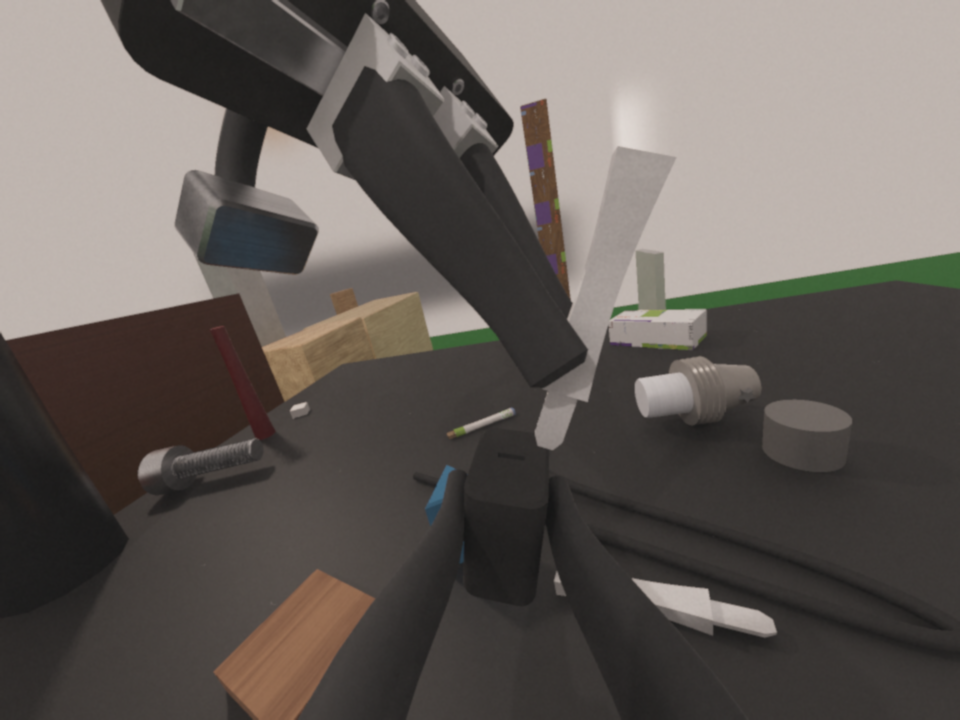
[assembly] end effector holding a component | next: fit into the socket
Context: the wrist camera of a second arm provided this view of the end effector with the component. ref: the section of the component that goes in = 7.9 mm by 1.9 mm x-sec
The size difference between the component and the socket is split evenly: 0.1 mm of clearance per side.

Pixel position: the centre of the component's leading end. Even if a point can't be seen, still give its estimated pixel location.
(545, 446)
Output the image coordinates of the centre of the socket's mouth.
(510, 456)
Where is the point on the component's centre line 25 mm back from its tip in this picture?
(571, 367)
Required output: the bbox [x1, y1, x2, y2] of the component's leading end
[537, 443, 552, 450]
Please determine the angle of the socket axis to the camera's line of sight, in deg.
52.6
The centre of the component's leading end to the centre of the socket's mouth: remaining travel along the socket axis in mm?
6.4 mm
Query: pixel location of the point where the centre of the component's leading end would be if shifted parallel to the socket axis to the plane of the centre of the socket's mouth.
(543, 465)
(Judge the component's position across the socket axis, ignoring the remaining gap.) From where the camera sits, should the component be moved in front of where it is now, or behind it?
behind
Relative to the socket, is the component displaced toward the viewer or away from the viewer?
Toward the viewer
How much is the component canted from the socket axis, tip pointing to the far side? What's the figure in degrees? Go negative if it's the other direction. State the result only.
-3.8
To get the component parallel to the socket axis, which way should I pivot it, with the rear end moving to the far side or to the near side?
near side
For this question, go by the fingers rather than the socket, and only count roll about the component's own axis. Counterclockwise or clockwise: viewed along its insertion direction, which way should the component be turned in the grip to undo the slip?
It should be turned clockwise in the grip.
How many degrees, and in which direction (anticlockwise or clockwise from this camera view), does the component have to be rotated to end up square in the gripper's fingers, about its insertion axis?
20.0°, clockwise
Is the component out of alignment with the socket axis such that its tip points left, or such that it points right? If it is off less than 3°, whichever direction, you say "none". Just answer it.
left
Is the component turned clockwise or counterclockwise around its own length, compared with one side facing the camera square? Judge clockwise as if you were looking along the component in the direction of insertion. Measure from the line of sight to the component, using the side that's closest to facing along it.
counterclockwise
